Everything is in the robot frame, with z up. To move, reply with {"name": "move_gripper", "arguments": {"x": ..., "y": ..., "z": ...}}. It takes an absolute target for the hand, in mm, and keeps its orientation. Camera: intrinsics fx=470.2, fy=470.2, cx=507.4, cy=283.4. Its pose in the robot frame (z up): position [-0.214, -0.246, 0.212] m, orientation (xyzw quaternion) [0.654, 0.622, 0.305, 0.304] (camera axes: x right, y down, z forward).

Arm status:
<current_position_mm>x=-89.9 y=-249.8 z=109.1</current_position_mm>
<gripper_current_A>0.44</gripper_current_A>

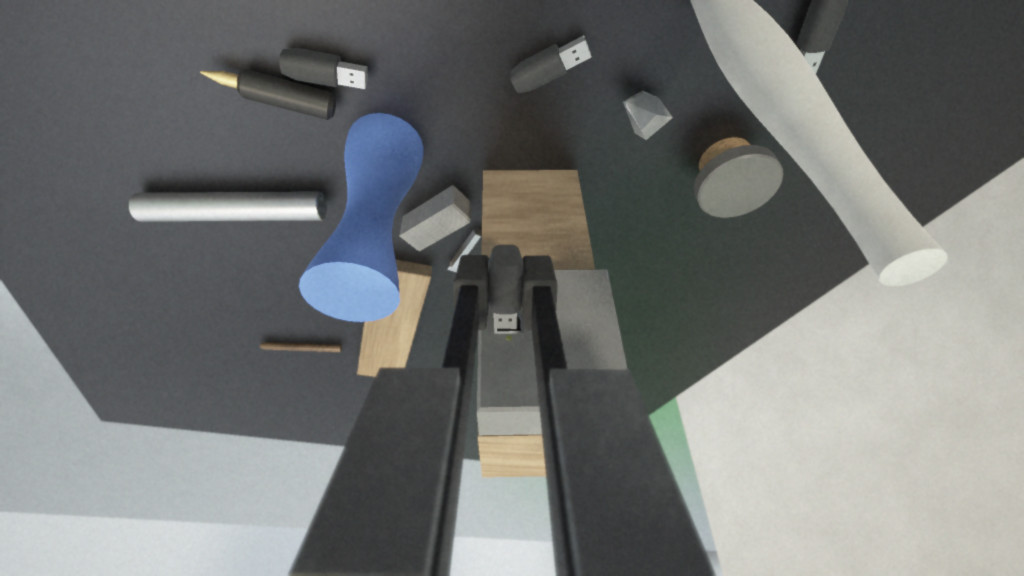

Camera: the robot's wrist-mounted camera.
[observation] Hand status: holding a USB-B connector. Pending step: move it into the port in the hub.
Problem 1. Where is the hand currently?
x=-89.9 y=-249.8 z=109.1
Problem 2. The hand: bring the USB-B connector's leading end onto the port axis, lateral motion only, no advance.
{"name": "move_gripper", "arguments": {"x": -89.8, "y": -248.6, "z": 109.7}}
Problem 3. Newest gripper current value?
0.44 A
